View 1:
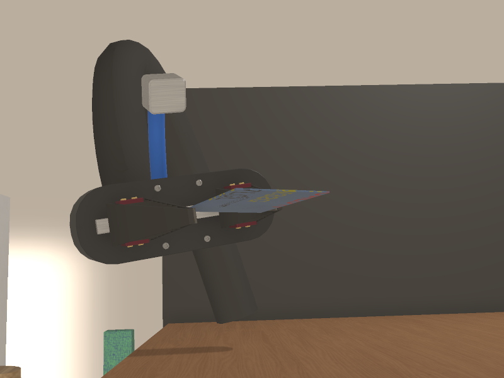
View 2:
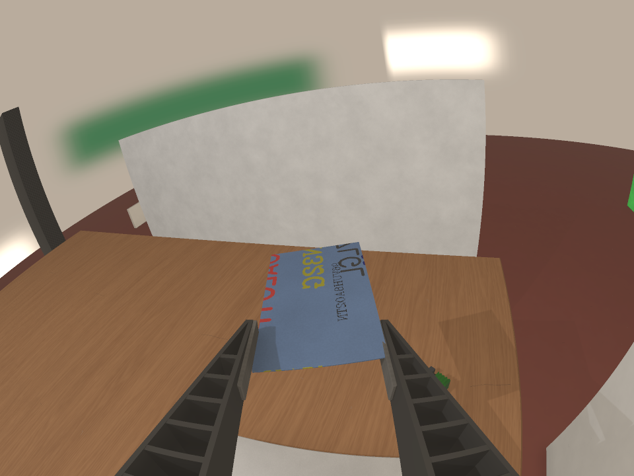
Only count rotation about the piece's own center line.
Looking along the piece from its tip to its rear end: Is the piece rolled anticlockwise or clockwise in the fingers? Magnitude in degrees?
clockwise, 9°
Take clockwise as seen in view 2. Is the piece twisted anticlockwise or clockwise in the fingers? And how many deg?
anticlockwise, 9°
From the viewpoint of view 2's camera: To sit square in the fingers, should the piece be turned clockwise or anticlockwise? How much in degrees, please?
clockwise, 9°
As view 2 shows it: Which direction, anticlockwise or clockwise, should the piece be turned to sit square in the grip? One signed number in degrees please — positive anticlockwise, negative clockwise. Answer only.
-9
